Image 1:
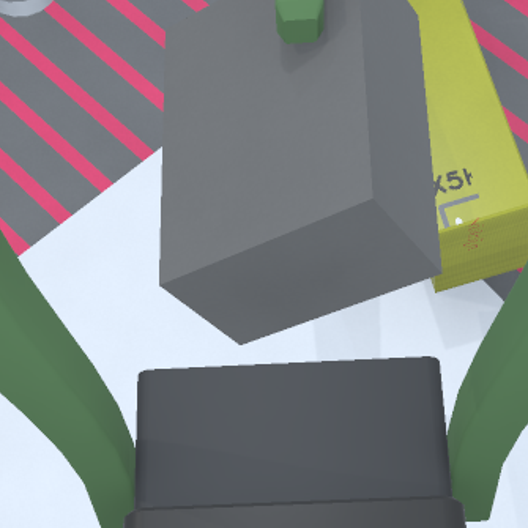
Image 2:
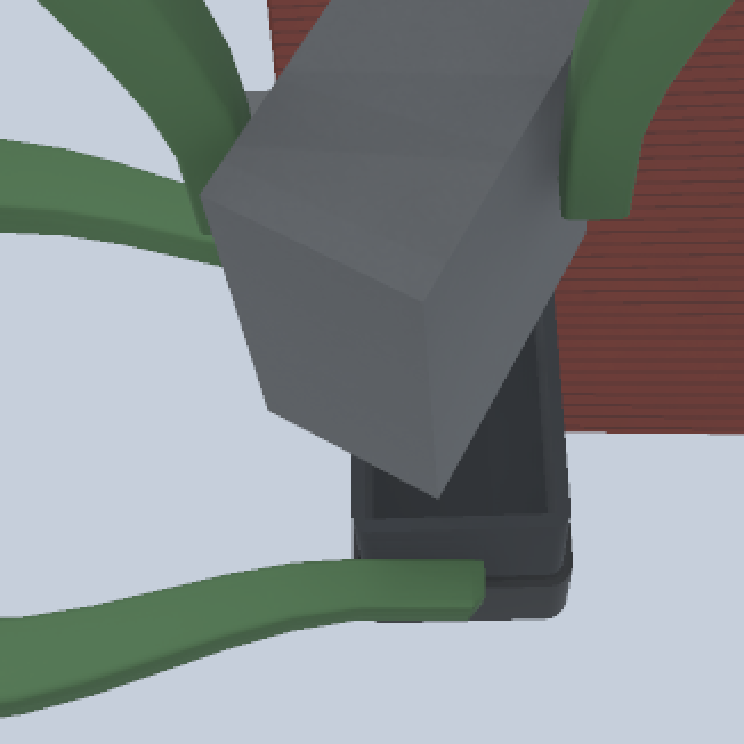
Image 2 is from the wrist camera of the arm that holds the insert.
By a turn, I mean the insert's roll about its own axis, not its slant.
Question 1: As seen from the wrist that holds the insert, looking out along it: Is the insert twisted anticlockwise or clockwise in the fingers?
Clockwise
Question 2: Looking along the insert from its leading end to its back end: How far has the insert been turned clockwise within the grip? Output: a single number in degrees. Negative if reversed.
-30
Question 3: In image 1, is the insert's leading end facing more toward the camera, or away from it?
Toward
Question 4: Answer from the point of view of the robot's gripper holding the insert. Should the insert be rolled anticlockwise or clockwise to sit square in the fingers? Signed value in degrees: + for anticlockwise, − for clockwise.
30
